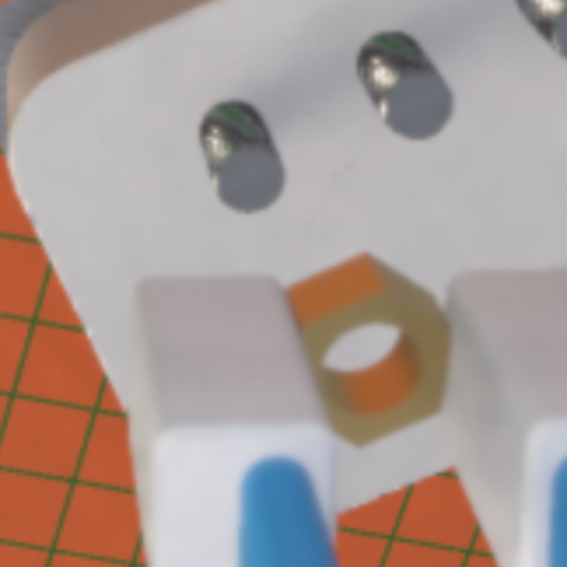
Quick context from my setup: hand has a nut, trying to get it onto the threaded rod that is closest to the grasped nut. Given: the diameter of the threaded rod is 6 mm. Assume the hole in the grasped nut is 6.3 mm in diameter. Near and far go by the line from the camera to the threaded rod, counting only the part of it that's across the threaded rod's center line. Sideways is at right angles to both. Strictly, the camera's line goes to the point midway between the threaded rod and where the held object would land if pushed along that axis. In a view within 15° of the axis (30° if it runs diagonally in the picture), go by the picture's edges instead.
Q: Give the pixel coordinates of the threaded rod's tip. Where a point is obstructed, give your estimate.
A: (249, 180)

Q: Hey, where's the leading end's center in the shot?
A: (352, 327)

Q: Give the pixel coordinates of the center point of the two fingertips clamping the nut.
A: (361, 360)

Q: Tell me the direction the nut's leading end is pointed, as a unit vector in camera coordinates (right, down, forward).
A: [-0.08, -0.32, 0.95]

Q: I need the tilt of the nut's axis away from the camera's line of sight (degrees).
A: 33 degrees

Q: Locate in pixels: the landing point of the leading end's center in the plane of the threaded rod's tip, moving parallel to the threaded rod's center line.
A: (276, 142)

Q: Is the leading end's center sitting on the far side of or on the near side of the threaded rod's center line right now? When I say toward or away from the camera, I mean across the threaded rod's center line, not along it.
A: near side

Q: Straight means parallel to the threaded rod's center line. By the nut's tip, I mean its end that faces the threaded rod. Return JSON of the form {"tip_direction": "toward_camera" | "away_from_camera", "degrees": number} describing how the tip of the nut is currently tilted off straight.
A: {"tip_direction": "toward_camera", "degrees": 5}

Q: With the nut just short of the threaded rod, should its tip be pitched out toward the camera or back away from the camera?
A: Back away from the camera

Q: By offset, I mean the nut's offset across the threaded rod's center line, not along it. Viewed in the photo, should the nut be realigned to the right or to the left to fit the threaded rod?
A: Left

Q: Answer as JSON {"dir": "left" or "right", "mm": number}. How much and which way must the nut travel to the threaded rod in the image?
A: {"dir": "left", "mm": 3.1}
